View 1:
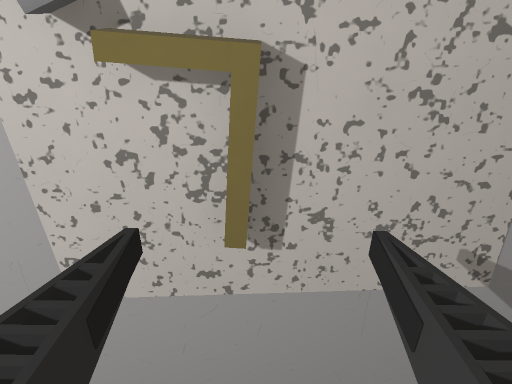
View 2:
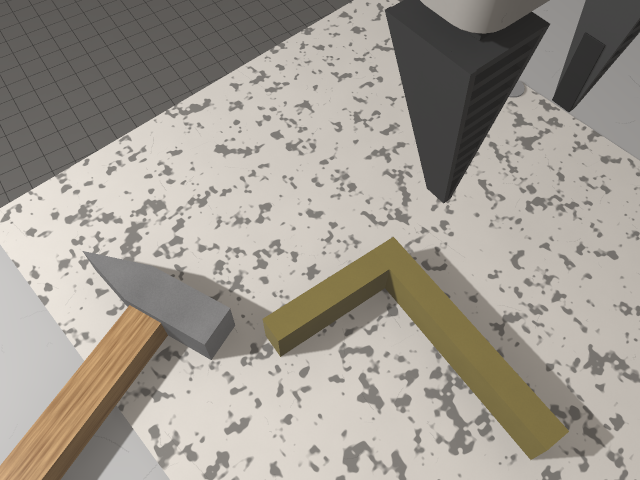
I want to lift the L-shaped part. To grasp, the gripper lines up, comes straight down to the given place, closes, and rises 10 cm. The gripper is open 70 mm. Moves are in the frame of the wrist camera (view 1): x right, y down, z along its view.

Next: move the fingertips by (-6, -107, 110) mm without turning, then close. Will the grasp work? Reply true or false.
false
